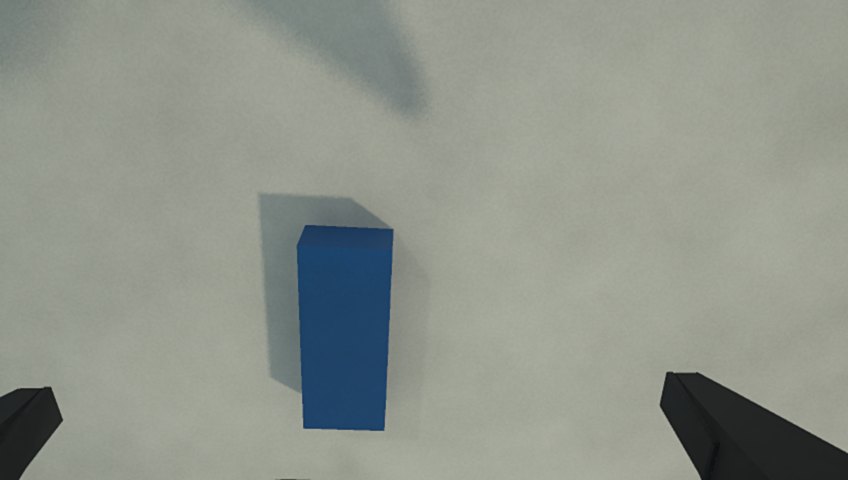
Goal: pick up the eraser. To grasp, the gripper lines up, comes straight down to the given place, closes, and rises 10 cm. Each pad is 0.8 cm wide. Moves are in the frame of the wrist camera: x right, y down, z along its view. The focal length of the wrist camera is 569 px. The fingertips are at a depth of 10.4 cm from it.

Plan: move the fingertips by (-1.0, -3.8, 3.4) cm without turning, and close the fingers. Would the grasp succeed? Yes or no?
No

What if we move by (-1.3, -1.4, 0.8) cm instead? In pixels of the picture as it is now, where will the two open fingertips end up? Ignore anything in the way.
(19, 320) and (581, 307)

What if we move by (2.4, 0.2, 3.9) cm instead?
(255, 367) and (692, 357)

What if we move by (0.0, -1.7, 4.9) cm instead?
(176, 286) and (585, 277)
